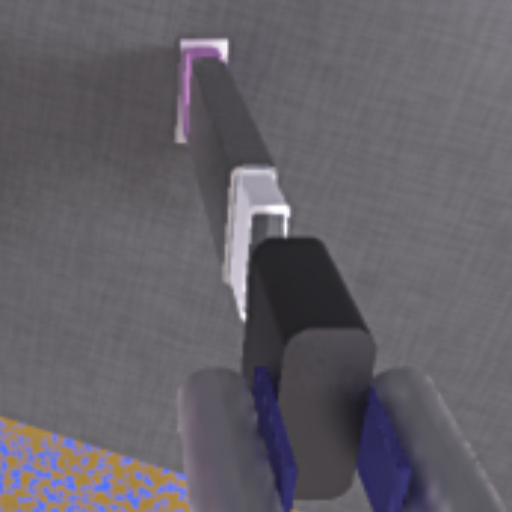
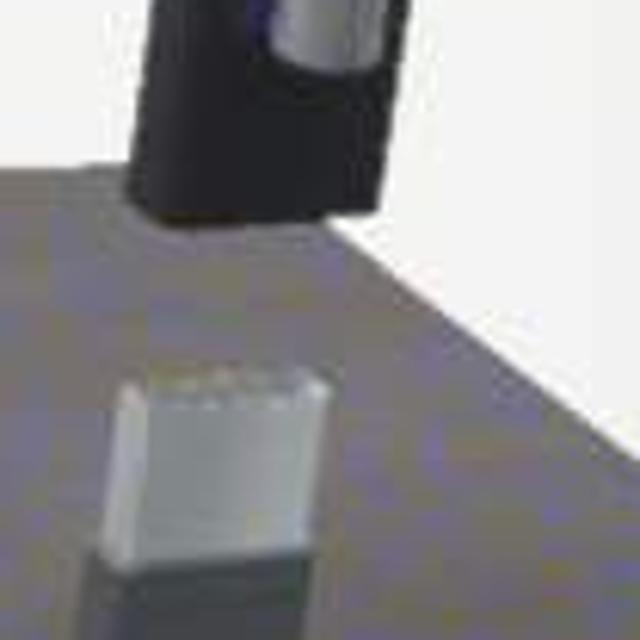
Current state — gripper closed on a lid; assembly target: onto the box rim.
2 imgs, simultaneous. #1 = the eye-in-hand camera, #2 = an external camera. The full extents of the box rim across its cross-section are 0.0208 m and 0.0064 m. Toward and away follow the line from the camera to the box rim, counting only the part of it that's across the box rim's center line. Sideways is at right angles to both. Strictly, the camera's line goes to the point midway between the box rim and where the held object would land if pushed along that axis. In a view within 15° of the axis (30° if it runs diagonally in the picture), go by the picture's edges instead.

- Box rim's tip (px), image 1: (263, 264)
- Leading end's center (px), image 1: (282, 315)
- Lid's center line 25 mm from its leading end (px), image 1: (313, 400)
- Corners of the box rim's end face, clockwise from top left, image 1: (250, 205), (289, 205), (276, 319), (240, 319)
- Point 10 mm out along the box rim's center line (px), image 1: (272, 289)
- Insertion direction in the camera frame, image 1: [0.00, -0.55, 0.83]
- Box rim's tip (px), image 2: (225, 390)
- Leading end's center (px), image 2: (252, 204)
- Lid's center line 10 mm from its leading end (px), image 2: (266, 108)
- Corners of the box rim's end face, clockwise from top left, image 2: (118, 386), (300, 369), (331, 394), (148, 412)
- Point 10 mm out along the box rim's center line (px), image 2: (239, 296)
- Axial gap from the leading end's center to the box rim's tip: 19.6 mm
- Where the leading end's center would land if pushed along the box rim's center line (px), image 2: (225, 390)
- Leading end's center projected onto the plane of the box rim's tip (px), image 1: (263, 264)

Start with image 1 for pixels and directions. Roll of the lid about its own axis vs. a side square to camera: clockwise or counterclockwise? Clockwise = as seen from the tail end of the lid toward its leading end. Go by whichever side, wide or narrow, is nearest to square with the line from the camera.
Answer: Clockwise

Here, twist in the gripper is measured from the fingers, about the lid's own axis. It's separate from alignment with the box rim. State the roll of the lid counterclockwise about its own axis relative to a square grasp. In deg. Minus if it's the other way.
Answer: 0

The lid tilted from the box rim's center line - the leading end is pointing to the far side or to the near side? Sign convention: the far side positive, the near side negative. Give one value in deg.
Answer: 0

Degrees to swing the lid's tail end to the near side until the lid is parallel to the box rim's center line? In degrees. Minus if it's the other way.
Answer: 0

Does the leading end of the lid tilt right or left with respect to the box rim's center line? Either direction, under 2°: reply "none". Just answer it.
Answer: none

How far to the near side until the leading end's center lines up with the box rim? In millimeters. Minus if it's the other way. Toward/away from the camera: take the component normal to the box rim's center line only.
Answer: 0.0

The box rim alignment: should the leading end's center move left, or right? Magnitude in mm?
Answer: 0.0 mm

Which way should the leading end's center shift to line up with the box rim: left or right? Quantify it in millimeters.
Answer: 0.0 mm
